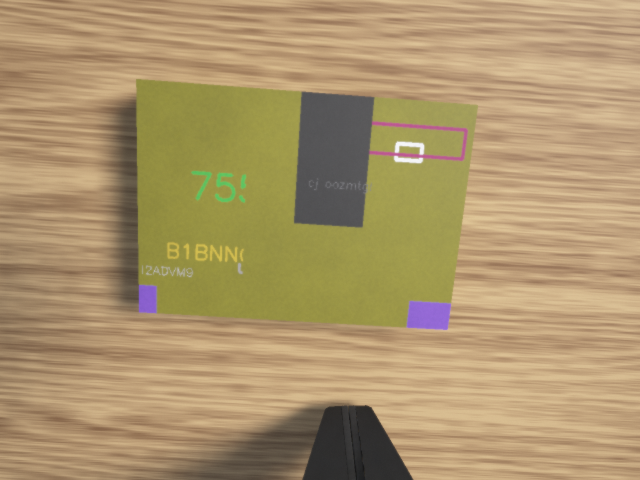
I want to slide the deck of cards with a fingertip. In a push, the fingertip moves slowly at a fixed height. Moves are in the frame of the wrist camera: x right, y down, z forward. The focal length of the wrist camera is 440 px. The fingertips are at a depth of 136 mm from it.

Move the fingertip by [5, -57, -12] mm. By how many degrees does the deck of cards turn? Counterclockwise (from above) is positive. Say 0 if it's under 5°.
22
